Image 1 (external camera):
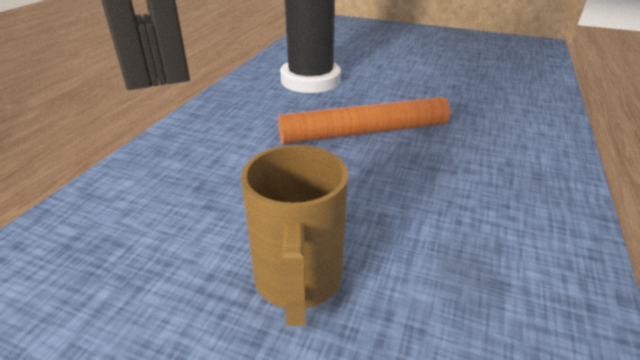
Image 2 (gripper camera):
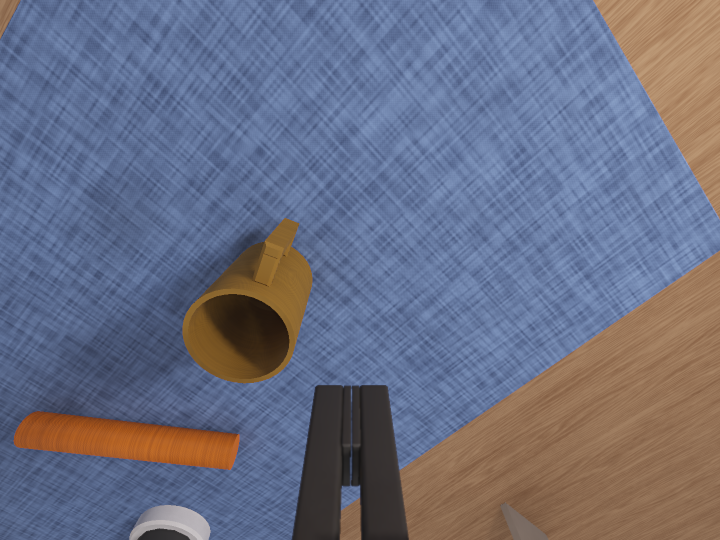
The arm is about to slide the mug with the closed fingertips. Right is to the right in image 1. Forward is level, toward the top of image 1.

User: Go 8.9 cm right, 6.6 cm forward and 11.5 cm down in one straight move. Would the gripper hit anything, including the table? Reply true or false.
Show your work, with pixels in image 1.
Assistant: Path of the gripper's tip: (157, 78) to (348, 197)
Height above the table: 18.4 cm to 6.9 cm
After 12.2 cm, a finger hits the mug at (340, 181).
Answer: true
